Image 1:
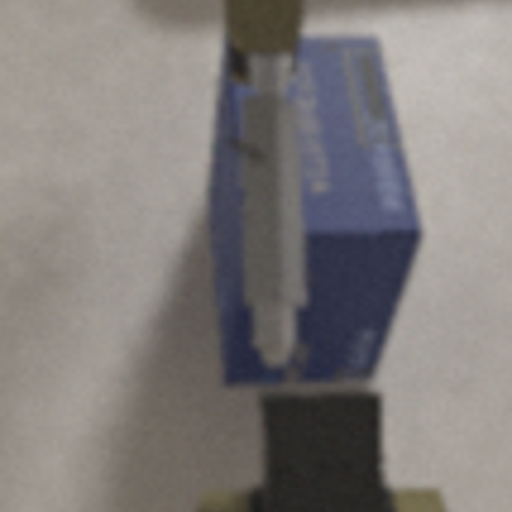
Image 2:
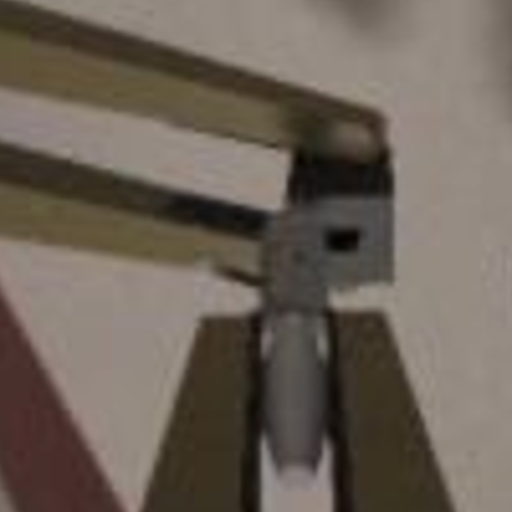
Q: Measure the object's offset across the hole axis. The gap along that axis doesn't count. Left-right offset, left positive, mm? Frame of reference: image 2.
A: 7 mm
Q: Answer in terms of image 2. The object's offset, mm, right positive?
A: -7 mm
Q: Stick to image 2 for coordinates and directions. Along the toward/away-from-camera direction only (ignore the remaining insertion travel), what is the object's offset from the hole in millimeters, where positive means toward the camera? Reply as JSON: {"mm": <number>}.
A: {"mm": 5}
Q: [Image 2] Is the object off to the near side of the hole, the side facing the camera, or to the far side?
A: near
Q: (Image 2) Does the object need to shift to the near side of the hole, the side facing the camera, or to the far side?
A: far
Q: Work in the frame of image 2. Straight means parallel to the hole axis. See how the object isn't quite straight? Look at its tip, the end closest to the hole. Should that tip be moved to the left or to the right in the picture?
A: Right
